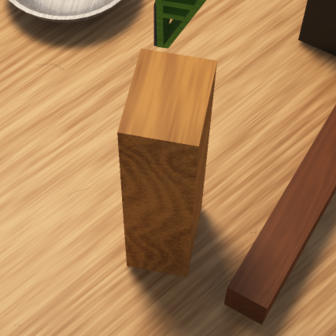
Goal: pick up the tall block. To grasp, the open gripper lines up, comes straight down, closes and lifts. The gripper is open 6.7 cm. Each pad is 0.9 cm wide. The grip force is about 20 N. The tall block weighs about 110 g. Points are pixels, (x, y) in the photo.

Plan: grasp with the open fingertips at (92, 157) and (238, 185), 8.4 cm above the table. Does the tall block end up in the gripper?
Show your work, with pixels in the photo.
Way in: clear.
The fingers overlap it by 4.2 cm from their tips.
Width at the pads: 3.2 cm
Once gripped, the pads press on it head-on.
Weight: about 110 g
Center of mass: (166, 175), 1.1 cm horizontally from the middle of where it's gripped
The pads can hold that.
Answer: Yes
